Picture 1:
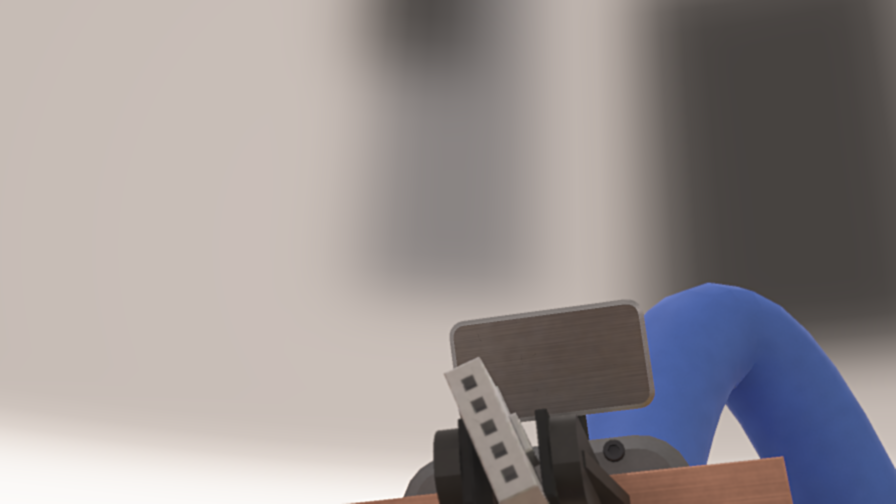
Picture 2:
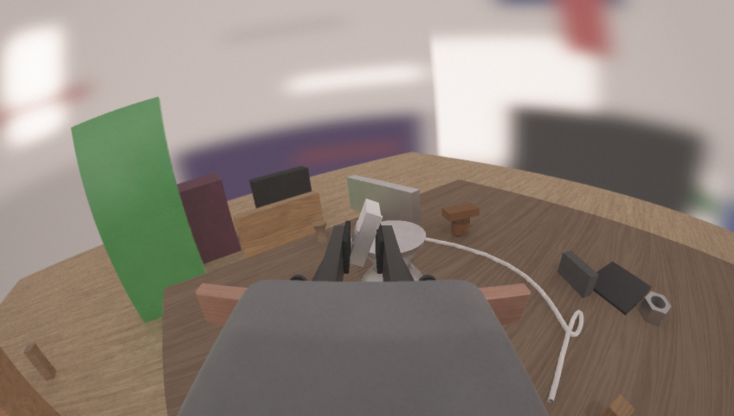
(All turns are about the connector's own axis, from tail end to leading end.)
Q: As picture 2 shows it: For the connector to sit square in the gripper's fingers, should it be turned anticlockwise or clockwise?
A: anticlockwise
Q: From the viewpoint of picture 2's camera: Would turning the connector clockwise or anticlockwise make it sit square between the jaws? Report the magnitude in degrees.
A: anticlockwise, 18.8°
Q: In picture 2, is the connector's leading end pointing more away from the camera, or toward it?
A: away
